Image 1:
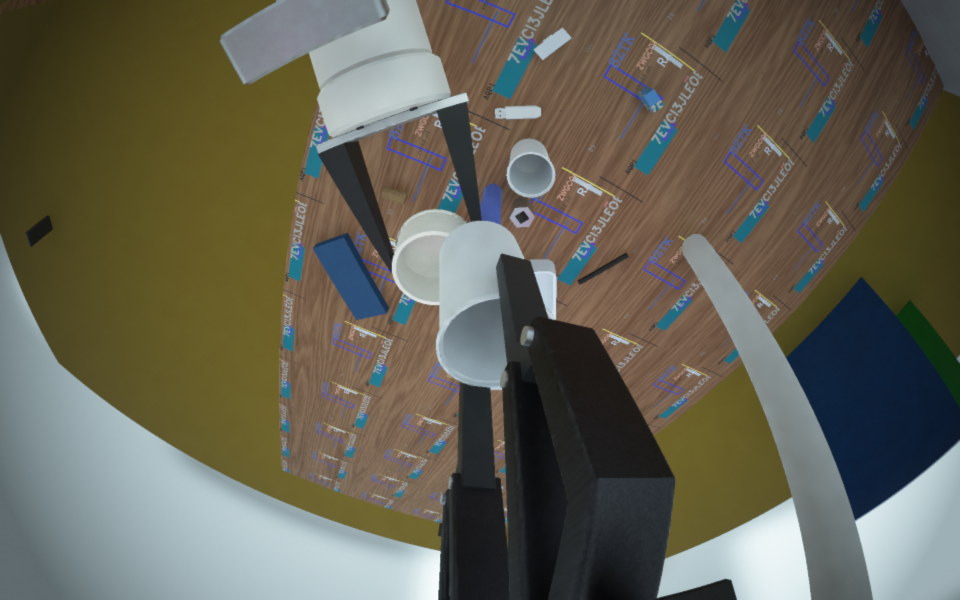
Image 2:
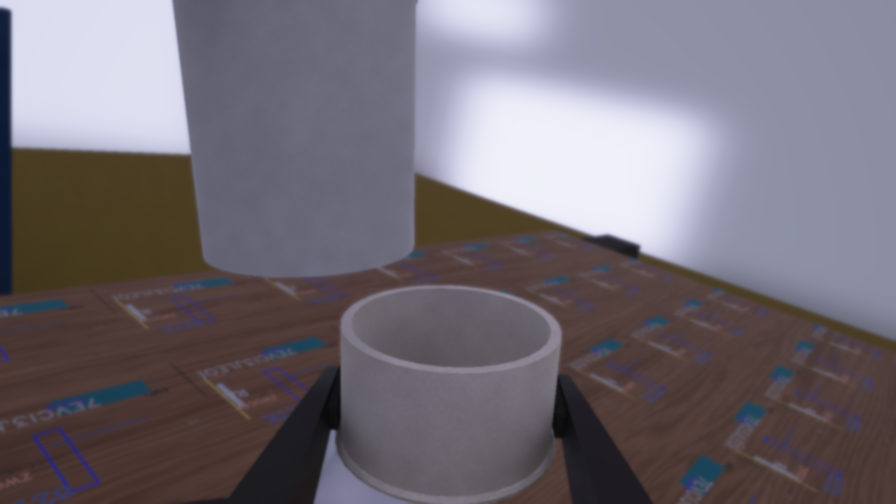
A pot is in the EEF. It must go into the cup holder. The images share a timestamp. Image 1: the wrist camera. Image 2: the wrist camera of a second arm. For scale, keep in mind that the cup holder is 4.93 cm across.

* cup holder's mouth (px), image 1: (434, 270)
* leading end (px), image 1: (479, 257)
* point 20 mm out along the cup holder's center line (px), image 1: (433, 287)
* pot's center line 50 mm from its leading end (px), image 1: (491, 312)
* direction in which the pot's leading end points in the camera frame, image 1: [-0.11, -0.59, 0.80]
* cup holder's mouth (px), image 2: (451, 321)
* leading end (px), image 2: (312, 247)
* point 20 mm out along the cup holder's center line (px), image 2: (455, 244)
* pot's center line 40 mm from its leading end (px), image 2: (302, 55)
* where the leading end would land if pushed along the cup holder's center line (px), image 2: (313, 335)
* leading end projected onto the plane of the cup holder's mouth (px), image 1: (477, 240)
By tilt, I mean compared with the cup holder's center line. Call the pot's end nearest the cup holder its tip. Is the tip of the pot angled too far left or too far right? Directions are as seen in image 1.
Too far left
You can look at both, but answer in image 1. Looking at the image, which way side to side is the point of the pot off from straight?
Left
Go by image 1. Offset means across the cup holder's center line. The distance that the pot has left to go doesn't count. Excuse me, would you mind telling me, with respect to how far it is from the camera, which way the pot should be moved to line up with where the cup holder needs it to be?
Farther from the camera
